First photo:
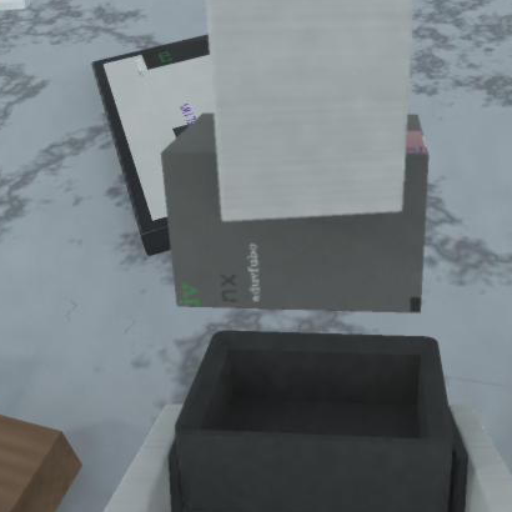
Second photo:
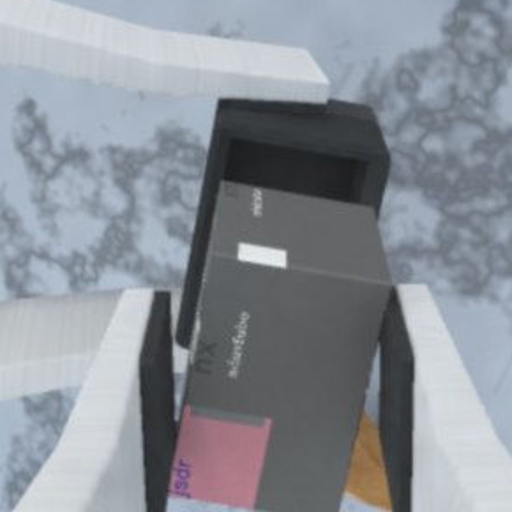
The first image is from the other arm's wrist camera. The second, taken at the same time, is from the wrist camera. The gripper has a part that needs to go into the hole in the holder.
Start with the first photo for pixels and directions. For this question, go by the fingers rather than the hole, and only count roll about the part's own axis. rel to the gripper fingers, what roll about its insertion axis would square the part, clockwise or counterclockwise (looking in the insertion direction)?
counterclockwise

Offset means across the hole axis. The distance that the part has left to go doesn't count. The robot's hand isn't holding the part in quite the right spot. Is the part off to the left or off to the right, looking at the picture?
It's off to the left.

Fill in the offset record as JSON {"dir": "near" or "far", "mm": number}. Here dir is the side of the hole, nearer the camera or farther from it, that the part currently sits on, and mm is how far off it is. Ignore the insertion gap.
{"dir": "near", "mm": 1.2}

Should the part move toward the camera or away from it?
away
